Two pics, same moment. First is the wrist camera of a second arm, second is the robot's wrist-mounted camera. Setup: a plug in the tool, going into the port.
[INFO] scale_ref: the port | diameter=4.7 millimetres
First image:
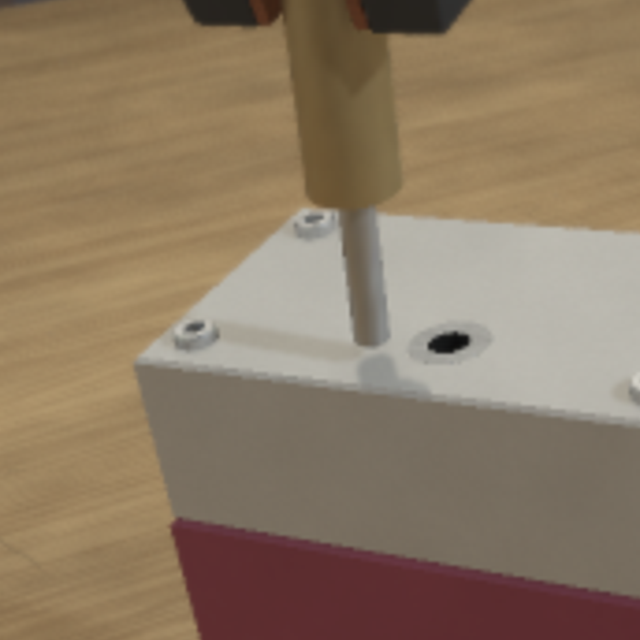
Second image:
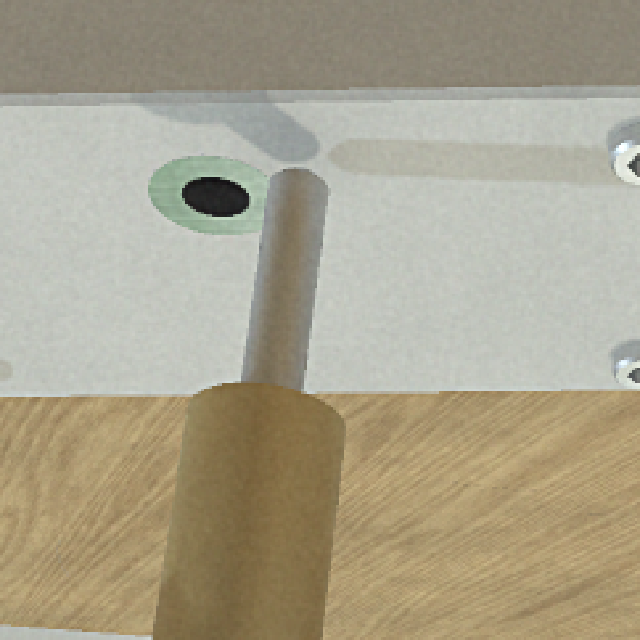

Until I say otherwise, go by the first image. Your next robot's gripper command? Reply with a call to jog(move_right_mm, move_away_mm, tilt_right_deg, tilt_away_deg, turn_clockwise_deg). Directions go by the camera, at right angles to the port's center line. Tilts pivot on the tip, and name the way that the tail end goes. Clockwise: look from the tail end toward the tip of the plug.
jog(8.1, 0.2, -4, 1, 0)
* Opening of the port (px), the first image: [449, 343]
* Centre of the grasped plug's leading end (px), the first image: [372, 341]
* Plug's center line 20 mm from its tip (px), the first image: [352, 170]
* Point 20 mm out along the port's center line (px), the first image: [420, 173]
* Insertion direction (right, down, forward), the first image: [0.20, 0.82, 0.54]
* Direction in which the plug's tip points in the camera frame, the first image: [0.14, 0.82, 0.55]
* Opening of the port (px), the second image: [216, 196]
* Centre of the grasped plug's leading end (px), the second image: [299, 179]
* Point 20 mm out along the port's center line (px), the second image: [193, 453]
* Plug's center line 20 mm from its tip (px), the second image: [263, 449]
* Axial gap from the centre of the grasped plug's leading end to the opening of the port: 2.0 mm
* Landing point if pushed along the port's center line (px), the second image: [301, 154]
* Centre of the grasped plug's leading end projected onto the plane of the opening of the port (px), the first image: [375, 358]
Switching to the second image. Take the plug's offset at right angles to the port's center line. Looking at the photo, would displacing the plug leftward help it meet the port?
Yes
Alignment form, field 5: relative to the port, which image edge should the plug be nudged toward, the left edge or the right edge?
Left edge
